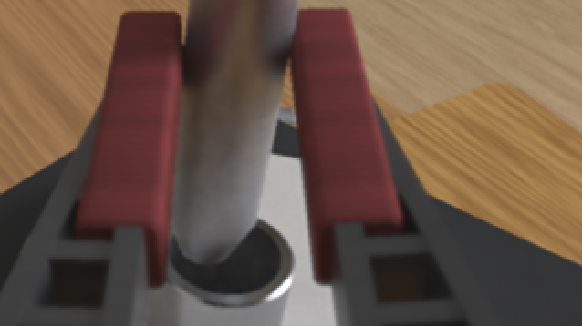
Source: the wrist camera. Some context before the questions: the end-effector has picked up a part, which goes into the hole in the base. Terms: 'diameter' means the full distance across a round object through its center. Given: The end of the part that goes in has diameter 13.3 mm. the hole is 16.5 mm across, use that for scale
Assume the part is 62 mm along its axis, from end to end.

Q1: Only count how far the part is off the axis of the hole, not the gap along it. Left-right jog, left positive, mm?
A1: -3.0 mm
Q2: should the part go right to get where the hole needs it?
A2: yes
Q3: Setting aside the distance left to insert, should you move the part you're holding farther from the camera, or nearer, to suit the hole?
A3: Nearer
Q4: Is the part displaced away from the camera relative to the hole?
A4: Yes
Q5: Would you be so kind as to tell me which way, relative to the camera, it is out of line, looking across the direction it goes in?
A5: Away from the camera
